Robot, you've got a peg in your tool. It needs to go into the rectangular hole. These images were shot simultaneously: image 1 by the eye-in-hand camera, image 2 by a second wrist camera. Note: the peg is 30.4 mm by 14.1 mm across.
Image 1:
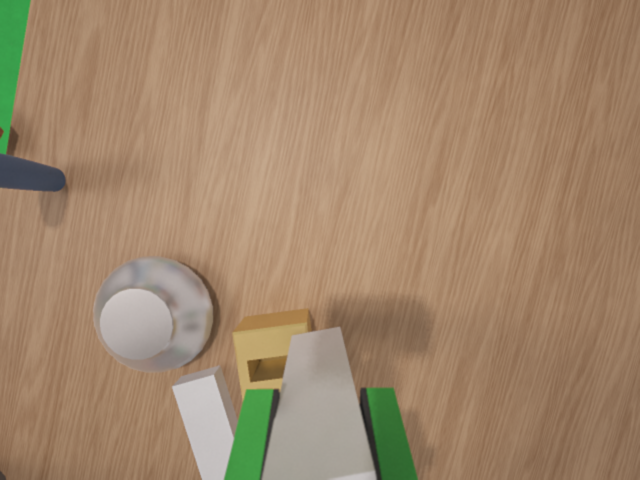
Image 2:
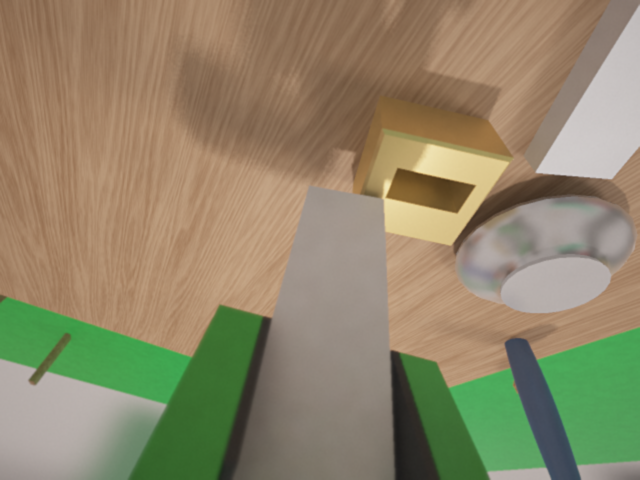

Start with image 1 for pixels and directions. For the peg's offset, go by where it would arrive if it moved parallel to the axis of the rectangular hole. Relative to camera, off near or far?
Near
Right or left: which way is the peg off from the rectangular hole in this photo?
It's off to the right.
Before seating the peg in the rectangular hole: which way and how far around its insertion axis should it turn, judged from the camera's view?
clockwise 2.7°
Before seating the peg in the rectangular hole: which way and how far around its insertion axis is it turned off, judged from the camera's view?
counterclockwise 2.7°
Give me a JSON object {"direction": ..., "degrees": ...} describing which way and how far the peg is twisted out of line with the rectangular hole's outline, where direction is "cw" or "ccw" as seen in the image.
{"direction": "ccw", "degrees": 2.7}
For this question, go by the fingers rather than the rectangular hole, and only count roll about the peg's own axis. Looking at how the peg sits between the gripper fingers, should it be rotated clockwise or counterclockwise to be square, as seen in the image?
Clockwise
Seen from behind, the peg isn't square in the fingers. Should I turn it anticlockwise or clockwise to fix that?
clockwise
